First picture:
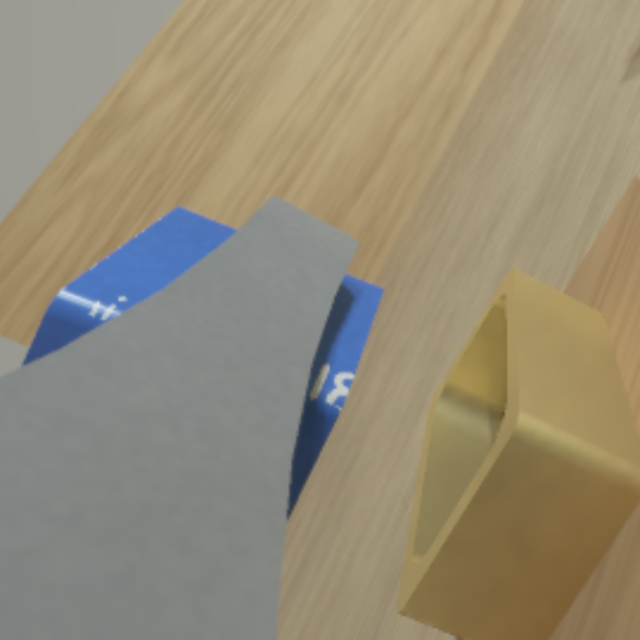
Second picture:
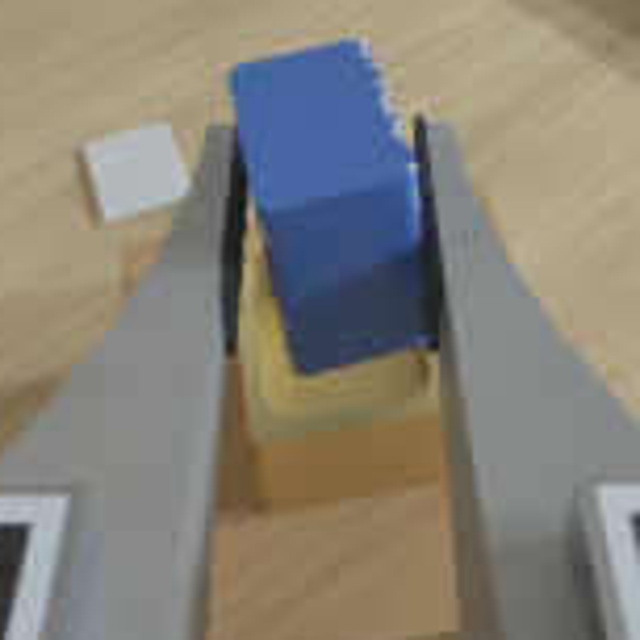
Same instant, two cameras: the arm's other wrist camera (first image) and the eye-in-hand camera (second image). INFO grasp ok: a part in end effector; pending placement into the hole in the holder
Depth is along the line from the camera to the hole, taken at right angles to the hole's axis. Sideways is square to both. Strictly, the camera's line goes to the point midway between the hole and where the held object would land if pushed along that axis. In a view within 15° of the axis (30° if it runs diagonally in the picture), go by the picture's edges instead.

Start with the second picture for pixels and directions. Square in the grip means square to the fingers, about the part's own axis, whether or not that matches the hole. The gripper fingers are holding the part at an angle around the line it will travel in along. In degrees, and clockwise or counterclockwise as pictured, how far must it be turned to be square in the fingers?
12 degrees, clockwise

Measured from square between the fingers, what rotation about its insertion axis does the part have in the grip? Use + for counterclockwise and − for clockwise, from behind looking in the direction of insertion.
12°

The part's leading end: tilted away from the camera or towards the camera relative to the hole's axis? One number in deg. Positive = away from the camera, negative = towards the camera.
1

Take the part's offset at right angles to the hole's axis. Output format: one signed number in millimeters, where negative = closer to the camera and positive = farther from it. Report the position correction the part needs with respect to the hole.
5.8

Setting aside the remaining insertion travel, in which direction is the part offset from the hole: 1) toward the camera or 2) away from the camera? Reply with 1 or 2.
1

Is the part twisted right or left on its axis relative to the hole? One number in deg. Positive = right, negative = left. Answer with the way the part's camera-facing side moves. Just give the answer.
2

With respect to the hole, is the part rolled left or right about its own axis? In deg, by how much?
right, 2°

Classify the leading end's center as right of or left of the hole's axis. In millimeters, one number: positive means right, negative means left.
0.9
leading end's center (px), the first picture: x=337, y=397
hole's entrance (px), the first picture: x=465, y=409
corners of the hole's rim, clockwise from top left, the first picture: x=506, y=283, x=507, y=423, x=407, y=583, x=435, y=399
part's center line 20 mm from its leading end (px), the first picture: x=112, y=313
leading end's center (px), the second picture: x=342, y=281
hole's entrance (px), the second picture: x=335, y=316
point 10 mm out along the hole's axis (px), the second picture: x=331, y=251
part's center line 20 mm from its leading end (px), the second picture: x=317, y=126
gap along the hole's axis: 12.5 mm
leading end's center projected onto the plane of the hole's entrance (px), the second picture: x=346, y=363
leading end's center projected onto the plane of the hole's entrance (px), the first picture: x=462, y=453

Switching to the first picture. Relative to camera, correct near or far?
Far

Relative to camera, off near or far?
Near
